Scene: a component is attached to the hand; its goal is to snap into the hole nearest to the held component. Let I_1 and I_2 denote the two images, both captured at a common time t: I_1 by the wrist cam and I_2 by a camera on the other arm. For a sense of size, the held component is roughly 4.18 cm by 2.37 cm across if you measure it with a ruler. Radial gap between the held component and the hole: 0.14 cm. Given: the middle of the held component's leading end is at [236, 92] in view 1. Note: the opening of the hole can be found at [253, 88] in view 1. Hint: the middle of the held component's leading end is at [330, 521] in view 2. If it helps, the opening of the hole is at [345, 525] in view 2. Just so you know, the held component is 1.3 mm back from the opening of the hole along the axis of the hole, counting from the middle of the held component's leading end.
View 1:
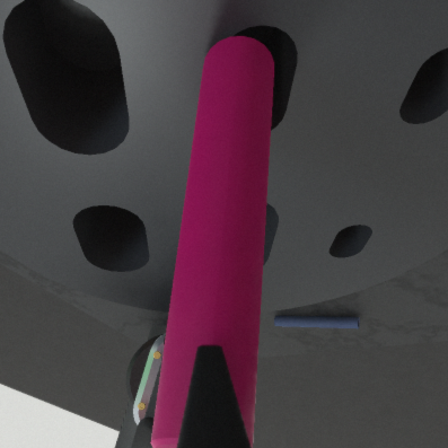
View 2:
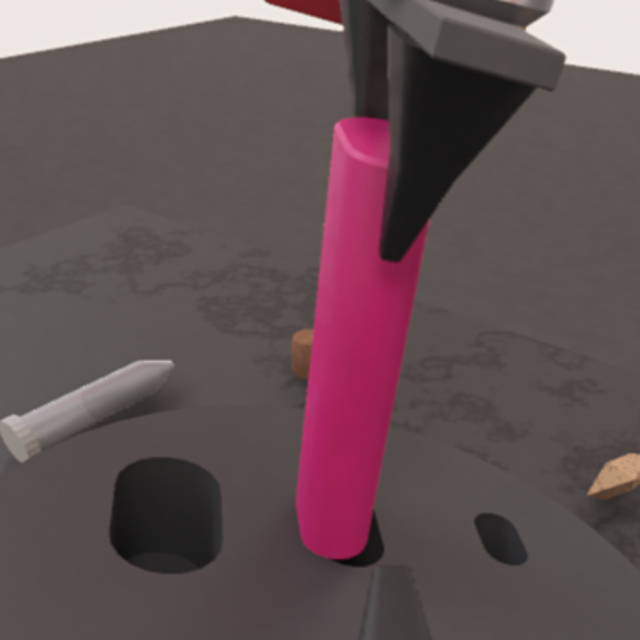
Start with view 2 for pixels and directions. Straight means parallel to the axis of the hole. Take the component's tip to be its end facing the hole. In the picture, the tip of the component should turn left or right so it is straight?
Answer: left
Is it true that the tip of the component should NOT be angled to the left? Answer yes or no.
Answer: no
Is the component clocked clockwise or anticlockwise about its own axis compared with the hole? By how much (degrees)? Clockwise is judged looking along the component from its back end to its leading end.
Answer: 0°
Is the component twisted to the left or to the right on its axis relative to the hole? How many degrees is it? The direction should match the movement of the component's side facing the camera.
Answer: 0°
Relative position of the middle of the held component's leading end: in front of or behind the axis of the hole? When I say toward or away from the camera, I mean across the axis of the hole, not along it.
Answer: in front
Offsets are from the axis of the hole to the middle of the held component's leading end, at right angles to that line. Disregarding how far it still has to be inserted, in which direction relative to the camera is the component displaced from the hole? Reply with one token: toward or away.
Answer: toward
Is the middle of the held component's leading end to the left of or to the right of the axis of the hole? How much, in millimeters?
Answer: 5.8 mm left
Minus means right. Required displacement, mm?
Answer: -5.8 mm
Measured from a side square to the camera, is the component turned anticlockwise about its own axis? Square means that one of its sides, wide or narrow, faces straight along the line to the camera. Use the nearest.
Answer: yes
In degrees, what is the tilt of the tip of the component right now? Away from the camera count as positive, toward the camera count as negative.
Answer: +2°
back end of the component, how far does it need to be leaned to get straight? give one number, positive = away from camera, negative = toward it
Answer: +2°
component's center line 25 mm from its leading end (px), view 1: [230, 146]
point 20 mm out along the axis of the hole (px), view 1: [256, 131]
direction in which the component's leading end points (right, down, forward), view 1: [0.11, -0.92, 0.38]
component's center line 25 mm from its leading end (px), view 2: [338, 466]
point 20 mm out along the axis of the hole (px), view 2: [358, 482]
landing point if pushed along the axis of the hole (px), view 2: [329, 524]
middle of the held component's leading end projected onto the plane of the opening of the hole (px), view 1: [236, 89]
